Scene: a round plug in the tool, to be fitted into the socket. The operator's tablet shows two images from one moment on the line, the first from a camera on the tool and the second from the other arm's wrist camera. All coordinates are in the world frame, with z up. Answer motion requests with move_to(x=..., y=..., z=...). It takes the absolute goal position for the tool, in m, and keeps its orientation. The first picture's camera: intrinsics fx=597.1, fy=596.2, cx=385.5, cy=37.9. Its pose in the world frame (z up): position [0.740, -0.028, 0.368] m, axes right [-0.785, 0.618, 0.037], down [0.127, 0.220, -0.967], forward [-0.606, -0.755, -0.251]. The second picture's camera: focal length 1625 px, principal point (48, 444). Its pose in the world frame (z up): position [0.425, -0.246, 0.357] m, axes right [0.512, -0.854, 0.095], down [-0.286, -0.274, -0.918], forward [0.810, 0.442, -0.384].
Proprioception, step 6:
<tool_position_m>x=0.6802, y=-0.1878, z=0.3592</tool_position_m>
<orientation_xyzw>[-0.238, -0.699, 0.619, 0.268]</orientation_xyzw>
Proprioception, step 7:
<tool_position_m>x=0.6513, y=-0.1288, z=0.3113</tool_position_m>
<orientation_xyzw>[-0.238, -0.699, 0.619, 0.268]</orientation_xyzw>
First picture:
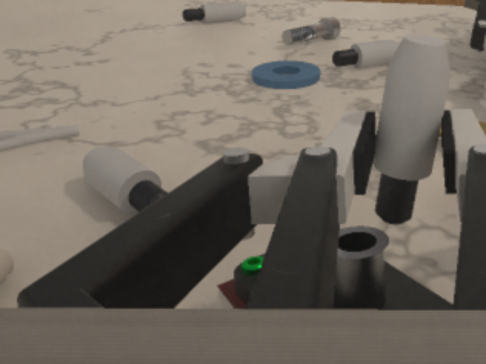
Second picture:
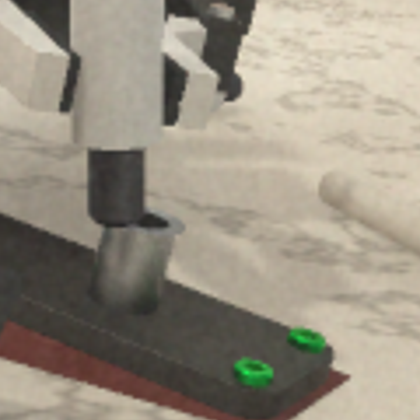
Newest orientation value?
[-0.238, -0.699, 0.619, 0.268]

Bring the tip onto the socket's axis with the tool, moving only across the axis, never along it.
move_to(x=0.6628, y=-0.1280, z=0.3114)

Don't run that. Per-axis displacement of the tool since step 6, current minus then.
x=-0.0289, y=0.0590, z=-0.0479

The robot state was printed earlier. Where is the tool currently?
x=0.6513, y=-0.1288, z=0.3113
